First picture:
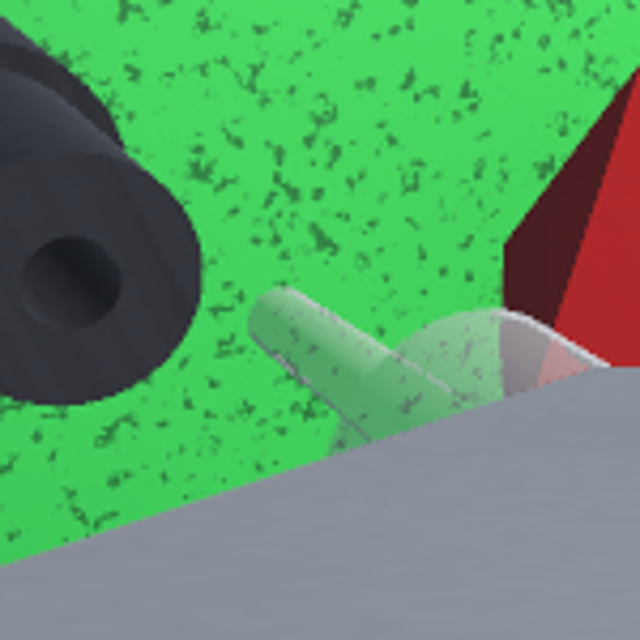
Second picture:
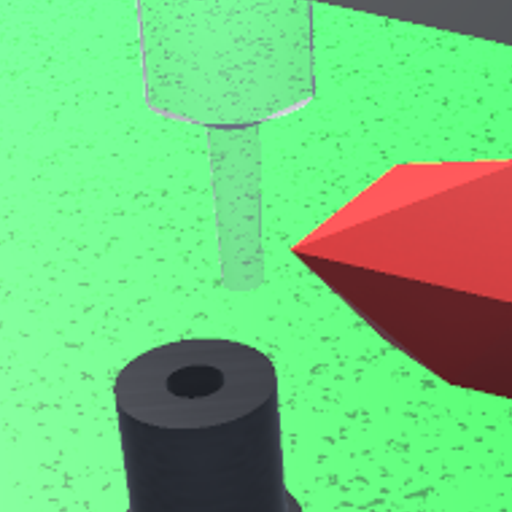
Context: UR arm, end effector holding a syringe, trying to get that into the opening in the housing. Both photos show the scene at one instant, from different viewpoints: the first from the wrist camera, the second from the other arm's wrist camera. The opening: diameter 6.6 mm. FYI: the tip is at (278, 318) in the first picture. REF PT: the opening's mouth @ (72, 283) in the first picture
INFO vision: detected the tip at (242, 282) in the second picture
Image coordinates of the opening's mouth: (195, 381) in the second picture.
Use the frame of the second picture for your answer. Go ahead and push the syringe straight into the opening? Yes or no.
No. Tilt the syringe's back end 4 degrees nearer to the camera, pivoting on its tip. Move the syringe 0.63 cm to the left and 1.02 cm nearer to the camera. Then push it straight in.
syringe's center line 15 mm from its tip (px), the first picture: (393, 403)
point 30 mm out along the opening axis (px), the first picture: (254, 484)
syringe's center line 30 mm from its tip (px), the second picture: (226, 27)
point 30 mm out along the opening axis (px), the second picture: (168, 133)
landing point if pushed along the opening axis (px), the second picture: (246, 328)
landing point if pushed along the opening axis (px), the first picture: (243, 286)
